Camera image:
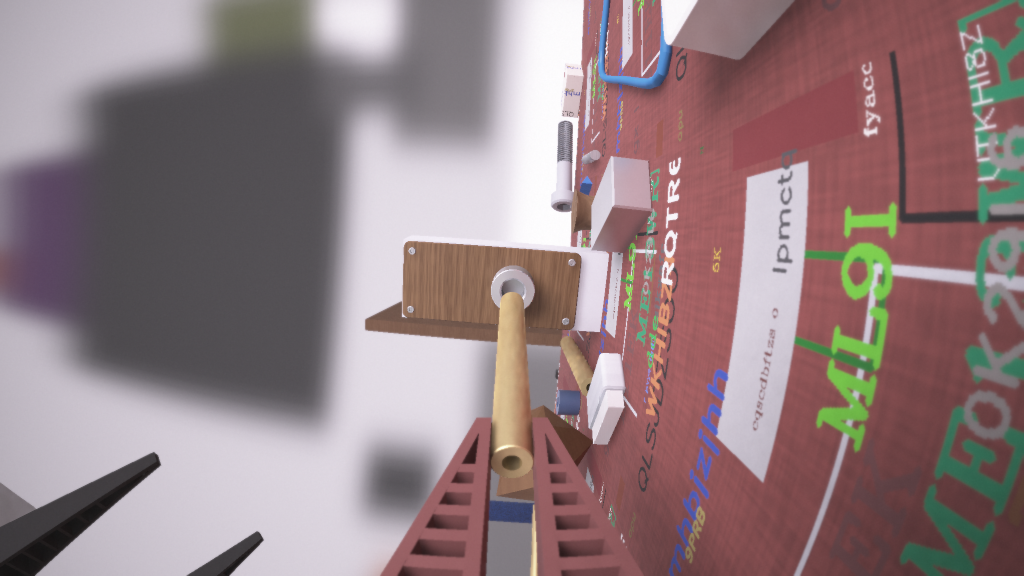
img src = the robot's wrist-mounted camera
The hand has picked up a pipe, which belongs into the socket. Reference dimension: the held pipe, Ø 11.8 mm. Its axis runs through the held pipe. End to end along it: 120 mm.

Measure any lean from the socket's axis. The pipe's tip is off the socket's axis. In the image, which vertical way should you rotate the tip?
Down
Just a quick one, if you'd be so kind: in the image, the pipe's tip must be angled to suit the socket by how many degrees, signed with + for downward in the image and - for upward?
+6°
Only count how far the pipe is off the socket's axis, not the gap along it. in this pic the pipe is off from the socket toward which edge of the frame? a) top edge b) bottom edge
b
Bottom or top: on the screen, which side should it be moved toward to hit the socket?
top
